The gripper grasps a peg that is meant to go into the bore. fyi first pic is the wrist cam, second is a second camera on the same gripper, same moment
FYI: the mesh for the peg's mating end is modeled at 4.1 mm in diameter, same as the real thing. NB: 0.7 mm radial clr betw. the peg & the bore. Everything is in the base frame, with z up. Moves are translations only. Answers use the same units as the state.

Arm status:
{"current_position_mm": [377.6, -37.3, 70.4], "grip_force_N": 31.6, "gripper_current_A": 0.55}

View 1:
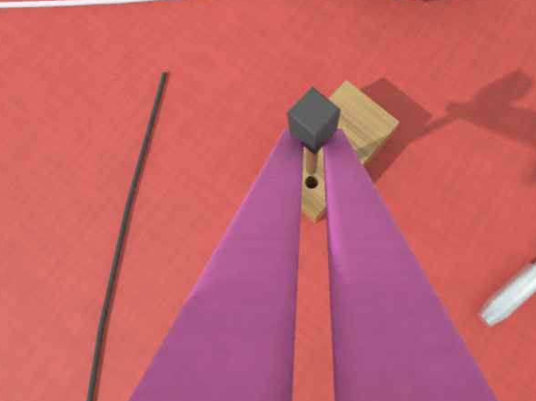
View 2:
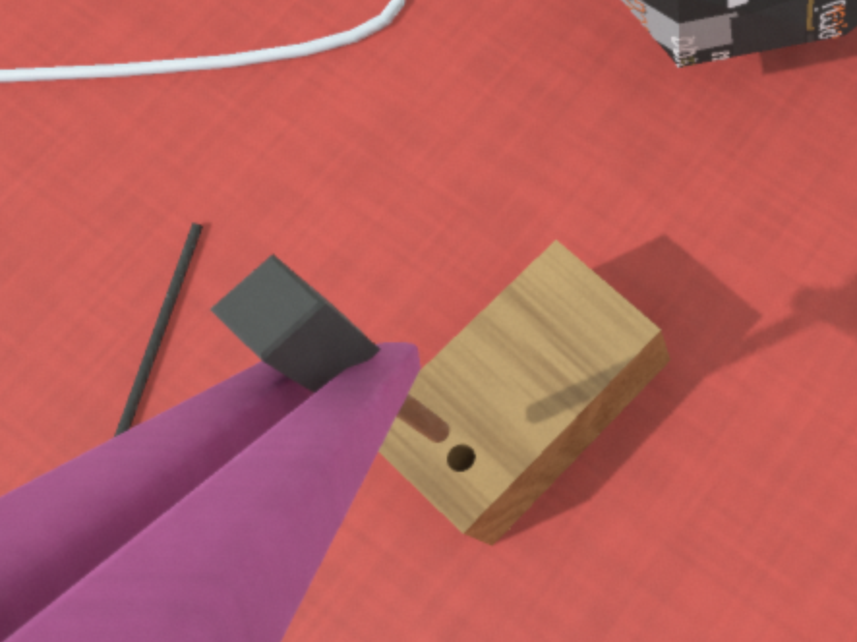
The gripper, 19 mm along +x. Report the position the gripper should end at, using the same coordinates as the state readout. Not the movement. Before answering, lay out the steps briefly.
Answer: Now at [377.6, -37.3, 70.4]
Move by [19.0, 0.0, 0.0]
x: 377.6 + 19.0 = 396.6
y: -37.3 + 0.0 = -37.3
z: 70.4 + 0.0 = 70.4
Final answer: [396.6, -37.3, 70.4]
